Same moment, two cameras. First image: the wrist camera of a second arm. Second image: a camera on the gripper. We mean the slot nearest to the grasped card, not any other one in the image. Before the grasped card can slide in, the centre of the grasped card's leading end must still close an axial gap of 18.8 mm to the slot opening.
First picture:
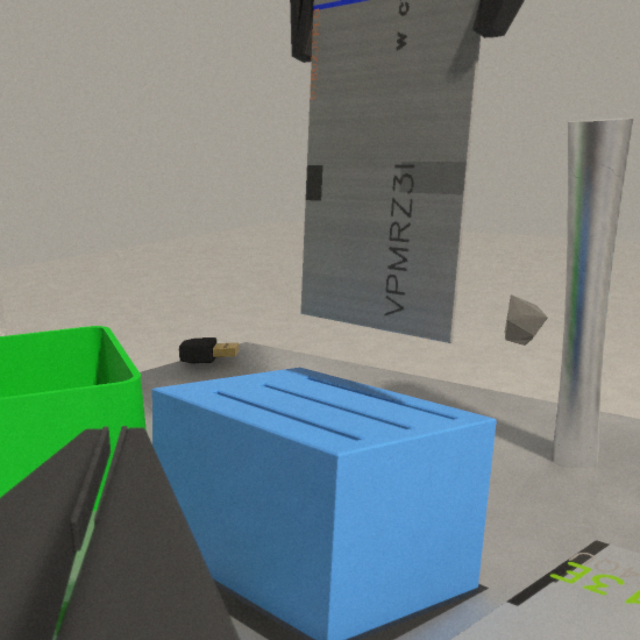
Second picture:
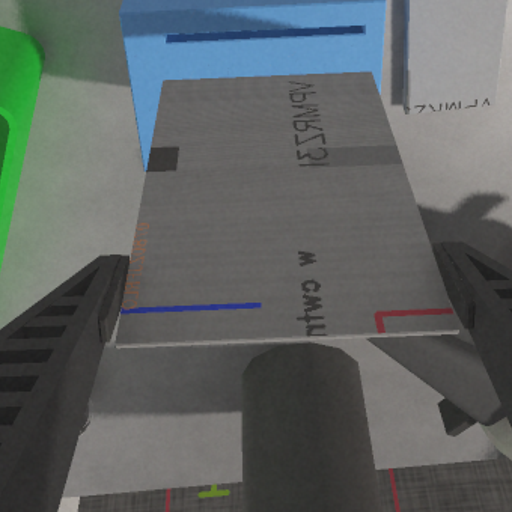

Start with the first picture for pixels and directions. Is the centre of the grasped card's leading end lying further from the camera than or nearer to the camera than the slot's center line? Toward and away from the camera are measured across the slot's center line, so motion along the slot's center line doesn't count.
nearer
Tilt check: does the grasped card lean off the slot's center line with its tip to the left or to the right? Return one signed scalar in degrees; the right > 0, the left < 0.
0
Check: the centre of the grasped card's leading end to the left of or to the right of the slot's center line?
left
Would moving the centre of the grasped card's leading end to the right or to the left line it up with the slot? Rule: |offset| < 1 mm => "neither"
right
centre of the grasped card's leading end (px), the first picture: (370, 327)
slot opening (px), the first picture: (374, 395)
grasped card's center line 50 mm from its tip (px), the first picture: (383, 124)
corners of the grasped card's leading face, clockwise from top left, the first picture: (303, 314), (306, 314), (448, 342), (445, 342)
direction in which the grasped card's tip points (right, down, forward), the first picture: [-0.02, 0.96, 0.29]
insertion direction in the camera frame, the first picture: [-0.02, 0.96, 0.29]
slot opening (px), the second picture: (264, 34)
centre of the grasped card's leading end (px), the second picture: (267, 77)
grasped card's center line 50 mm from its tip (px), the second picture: (276, 197)
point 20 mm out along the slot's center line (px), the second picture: (267, 68)
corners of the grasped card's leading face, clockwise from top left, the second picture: (168, 79), (366, 71), (366, 74), (168, 82)
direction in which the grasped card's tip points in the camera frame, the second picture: [-0.02, -0.55, 0.84]
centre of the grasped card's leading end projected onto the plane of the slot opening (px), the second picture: (264, 44)
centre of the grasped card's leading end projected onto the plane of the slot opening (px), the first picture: (365, 397)
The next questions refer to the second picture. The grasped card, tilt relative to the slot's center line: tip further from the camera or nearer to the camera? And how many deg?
0°
